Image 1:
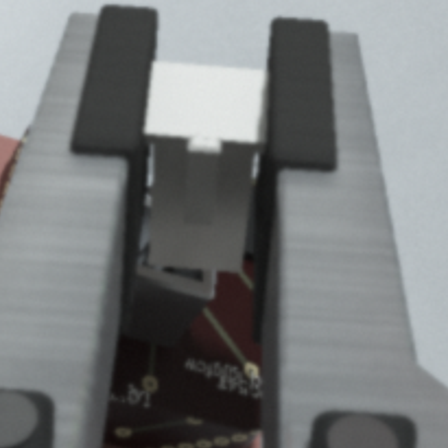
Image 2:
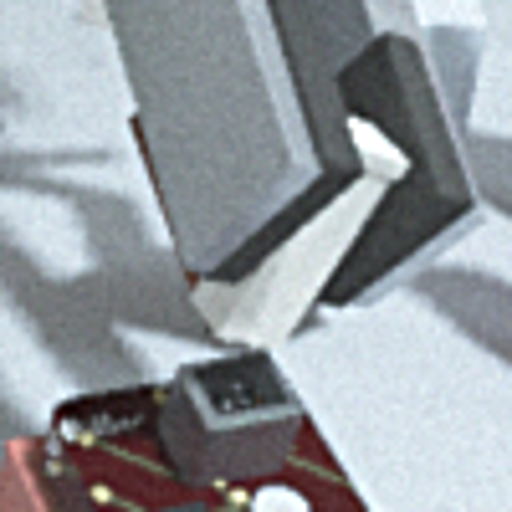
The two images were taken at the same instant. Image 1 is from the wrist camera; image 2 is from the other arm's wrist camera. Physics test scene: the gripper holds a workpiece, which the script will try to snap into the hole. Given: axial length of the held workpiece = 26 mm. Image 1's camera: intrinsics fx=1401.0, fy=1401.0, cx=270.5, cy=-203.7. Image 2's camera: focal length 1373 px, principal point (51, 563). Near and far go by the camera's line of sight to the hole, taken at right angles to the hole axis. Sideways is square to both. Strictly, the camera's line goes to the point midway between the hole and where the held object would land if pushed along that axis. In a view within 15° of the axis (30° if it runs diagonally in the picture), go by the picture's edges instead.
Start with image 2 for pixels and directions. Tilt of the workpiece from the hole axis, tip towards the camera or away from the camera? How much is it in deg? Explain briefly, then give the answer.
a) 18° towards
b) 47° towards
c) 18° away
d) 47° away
If it were straight, the workpiece would be seen about 50° from end-on
It's seen about 68° from end-on
Its tail end leans 68 - 50 = 18° away from the camera, so its tip points towards the camera
Final answer: a
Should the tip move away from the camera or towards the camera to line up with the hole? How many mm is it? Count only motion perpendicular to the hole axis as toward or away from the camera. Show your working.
Image 2: tip at (233, 325), hole at (241, 386)
Image 1: tip at (197, 237), hole at (163, 240)
Let g be the gap along the axis, d the offset away from image 2's camera, and s the offset to the right in image 2
s ≈ -3.2 mm
In image 2 it looks 6.4 mm out along the axis: 0.74 g + 0.68 d + 0.01 s = 6.4
In image 1 it looks 2.4 mm out along the axis: 0.63 g - 0.76 d + 0.15 s = 2.4
Solving: g = 6.9 mm, d = 1.9 mm
Final answer: Towards, 1.9 mm
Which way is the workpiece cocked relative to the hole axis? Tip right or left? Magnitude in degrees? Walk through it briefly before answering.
Tip at (233, 325)
20 mm back along its center line: (325, 179)
If it were straight, that would be at (279, 187)
The difference has a component of 40.5 px right
At about 9.24 px/mm, that's 40.5 / 9.24 = 4.4 mm
Its tail end leans asin(4.4 / 20) = 13° that way, so its tip points left
Final answer: Left, 13°
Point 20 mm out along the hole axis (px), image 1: (237, 138)
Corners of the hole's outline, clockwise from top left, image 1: (125, 199), (205, 222), (202, 282), (118, 259)
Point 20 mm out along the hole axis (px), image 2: (286, 258)
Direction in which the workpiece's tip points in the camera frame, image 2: [-0.43, 0.71, 0.56]
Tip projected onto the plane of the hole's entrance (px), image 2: (219, 367)
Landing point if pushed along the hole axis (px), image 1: (172, 271)
